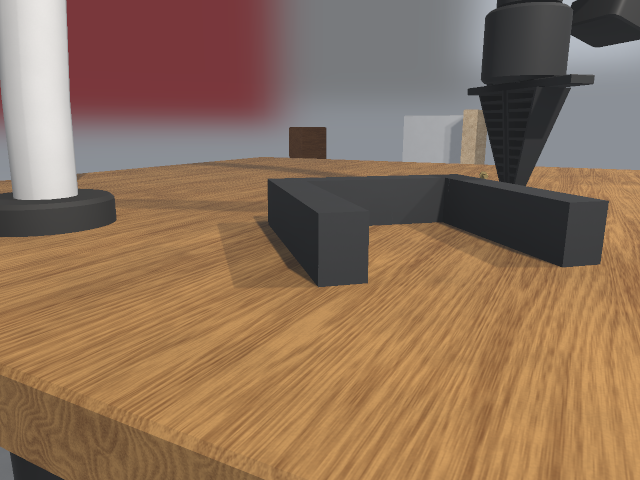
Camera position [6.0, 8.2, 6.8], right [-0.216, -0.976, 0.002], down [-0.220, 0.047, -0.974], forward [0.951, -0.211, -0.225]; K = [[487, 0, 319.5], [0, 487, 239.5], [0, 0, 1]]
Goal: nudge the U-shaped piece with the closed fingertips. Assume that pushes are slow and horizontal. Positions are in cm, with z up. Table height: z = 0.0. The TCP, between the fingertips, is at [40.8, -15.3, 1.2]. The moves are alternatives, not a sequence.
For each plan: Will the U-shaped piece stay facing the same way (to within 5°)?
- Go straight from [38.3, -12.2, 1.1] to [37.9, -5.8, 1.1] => No
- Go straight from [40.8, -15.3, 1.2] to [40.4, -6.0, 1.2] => No
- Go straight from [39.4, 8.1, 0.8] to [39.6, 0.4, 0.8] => No
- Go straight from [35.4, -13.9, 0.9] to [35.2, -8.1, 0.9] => Yes
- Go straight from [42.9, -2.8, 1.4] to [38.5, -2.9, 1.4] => Yes
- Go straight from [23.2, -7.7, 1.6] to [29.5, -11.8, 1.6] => No
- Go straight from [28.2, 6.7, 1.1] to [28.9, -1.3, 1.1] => No
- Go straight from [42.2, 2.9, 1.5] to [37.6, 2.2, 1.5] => No
